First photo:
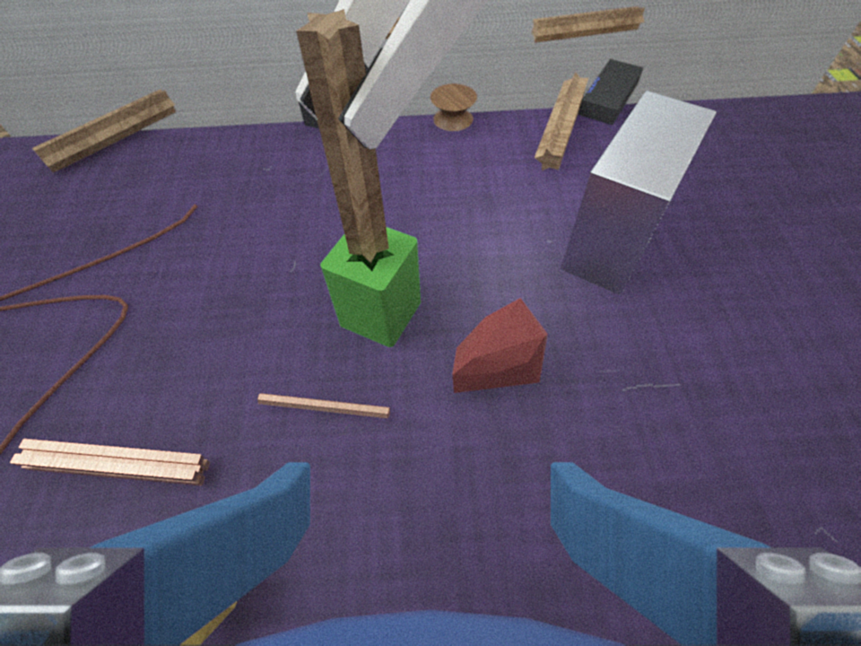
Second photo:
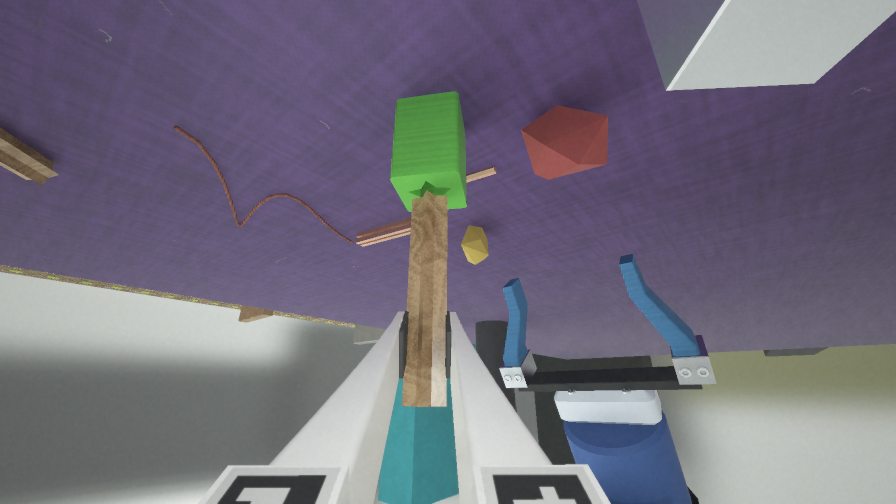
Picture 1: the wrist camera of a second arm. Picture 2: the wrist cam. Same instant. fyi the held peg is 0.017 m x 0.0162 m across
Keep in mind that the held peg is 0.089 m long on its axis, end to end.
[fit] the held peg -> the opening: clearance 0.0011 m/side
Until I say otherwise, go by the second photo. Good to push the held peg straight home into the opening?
Yes. It's lined up and straight, so guide it straight in.
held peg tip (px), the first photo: (368, 246)
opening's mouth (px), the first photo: (369, 252)
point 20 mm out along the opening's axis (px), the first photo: (363, 218)
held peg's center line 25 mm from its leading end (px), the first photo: (360, 202)
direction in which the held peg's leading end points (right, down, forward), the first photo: [0.02, 0.55, 0.83]
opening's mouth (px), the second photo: (431, 193)
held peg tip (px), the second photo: (430, 200)
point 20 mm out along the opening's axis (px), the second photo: (430, 231)
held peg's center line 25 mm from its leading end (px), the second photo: (429, 248)
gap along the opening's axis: 3.7 mm
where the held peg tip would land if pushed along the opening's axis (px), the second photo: (431, 193)
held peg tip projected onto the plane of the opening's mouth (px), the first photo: (369, 252)
